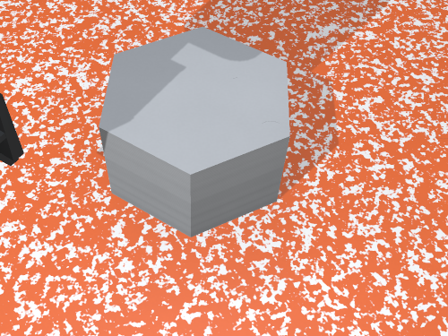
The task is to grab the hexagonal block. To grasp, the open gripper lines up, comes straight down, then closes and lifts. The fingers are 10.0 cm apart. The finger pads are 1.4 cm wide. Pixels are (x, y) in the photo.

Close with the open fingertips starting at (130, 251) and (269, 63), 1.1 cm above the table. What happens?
It's held firmly, and lifts cleanly.
